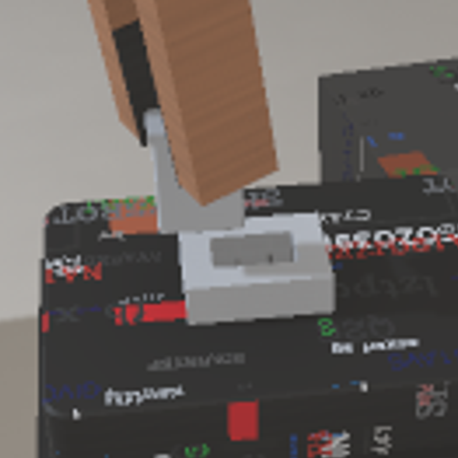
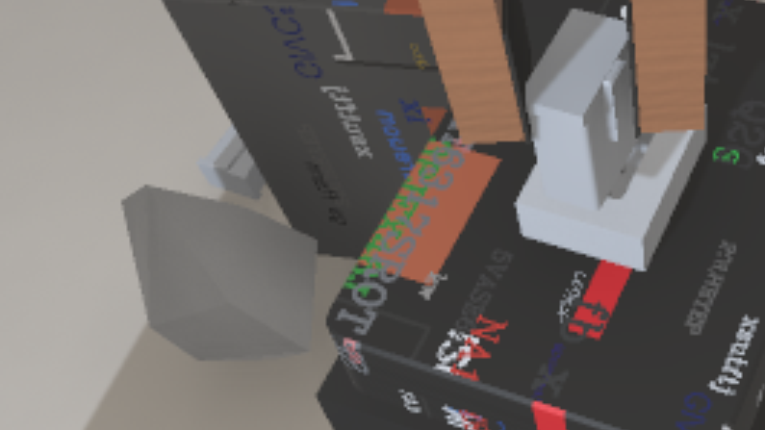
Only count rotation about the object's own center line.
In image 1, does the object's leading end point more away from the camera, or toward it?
Away
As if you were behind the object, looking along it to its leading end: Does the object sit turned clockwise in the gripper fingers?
Yes
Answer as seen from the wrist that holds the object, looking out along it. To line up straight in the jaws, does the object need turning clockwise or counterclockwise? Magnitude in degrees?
Counterclockwise, 25°
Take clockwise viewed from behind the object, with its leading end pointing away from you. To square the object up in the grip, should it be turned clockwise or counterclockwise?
Counterclockwise
